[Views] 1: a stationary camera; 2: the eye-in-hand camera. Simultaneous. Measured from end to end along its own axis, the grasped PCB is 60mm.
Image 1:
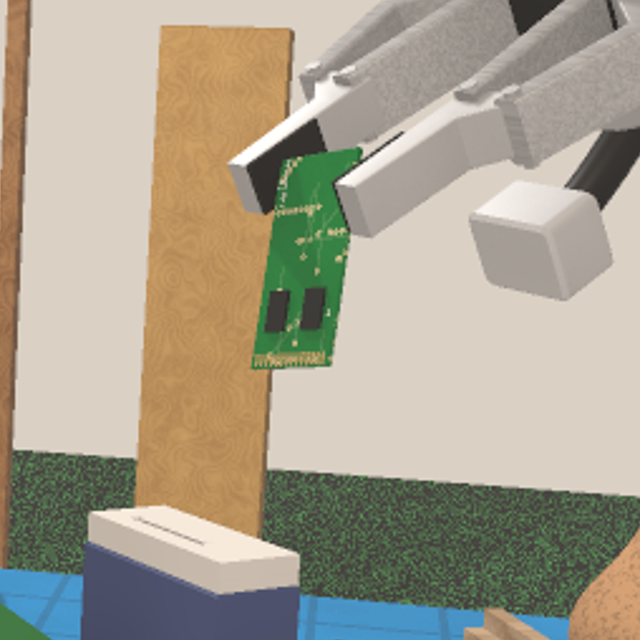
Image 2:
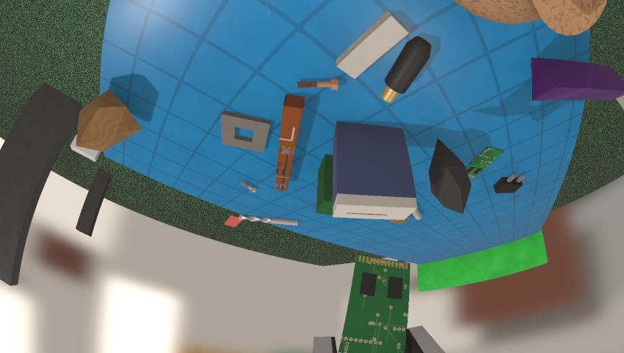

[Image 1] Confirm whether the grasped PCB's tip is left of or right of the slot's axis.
Right
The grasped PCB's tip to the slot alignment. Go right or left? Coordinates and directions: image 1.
Left
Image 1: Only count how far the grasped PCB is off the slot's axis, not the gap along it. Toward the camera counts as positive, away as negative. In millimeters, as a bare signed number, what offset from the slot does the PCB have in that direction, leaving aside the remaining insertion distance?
-26
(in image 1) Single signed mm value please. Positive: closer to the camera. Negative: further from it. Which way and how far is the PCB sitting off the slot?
-26
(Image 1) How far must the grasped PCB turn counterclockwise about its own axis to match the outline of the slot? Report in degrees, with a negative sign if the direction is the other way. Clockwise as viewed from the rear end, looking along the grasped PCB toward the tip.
-2
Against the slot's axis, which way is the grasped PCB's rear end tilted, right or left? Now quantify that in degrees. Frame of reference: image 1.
Right, 5 degrees
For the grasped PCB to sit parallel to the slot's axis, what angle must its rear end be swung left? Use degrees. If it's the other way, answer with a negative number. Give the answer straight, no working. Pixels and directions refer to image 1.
5
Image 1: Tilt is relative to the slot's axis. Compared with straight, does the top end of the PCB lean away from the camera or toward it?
away
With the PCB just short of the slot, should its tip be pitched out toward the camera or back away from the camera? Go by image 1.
Back away from the camera
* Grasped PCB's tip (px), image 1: (290, 367)
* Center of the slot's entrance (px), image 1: (170, 530)
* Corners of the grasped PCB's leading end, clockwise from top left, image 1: (250, 369), (327, 365), (331, 366), (255, 370)
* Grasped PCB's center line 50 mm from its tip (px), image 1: (316, 188)
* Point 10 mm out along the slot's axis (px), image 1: (172, 492)
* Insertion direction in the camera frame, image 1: [-0.03, 0.98, 0.17]
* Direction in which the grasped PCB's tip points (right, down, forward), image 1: [-0.17, 0.98, -0.12]
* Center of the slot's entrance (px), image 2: (368, 214)
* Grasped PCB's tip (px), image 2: (383, 259)
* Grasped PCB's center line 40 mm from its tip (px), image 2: (375, 333)
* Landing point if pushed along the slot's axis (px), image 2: (379, 191)
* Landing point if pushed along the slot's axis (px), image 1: (280, 516)
